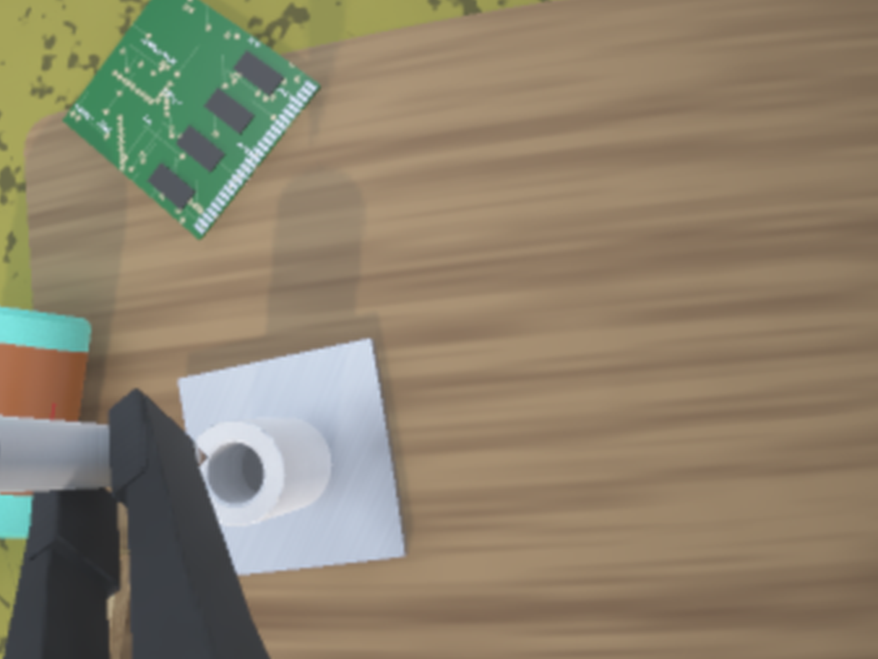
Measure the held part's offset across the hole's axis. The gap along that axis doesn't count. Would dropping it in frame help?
Yes

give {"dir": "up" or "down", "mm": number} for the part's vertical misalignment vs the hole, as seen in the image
{"dir": "up", "mm": 5}

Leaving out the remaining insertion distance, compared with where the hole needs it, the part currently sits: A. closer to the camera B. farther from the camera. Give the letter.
B

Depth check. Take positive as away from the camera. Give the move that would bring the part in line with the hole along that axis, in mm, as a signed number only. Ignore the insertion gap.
-2

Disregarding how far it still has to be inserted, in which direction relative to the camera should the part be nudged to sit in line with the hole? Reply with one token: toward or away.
toward

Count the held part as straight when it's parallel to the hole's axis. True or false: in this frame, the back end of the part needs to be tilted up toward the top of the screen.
False

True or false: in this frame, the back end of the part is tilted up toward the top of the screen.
True

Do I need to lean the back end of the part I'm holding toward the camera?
No.

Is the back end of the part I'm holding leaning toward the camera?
Yes.

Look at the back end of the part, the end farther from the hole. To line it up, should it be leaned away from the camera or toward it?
Away
